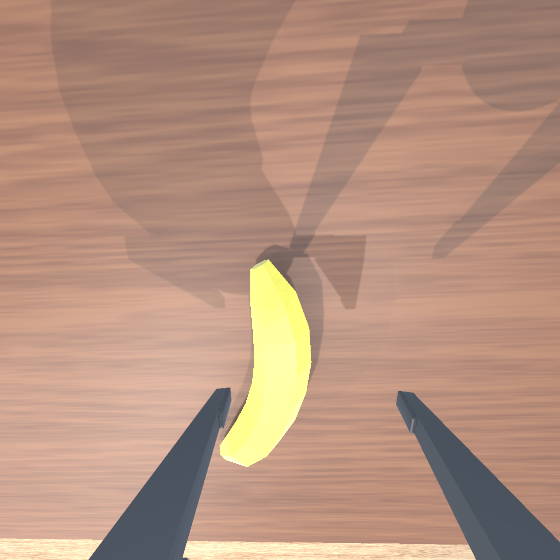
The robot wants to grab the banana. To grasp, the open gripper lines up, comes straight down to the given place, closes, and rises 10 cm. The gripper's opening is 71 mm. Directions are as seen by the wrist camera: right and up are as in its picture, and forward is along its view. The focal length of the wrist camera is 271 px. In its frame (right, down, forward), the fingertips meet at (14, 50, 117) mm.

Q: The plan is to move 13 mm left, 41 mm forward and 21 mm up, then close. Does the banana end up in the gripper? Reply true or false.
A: true

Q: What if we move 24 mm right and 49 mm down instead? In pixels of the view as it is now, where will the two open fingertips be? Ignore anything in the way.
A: (285, 505) and (452, 511)

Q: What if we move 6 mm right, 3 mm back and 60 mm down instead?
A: (244, 537) and (415, 544)

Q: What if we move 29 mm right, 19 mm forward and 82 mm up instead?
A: (296, 216) and (440, 215)

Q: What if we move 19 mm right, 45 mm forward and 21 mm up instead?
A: (276, 327) and (396, 329)
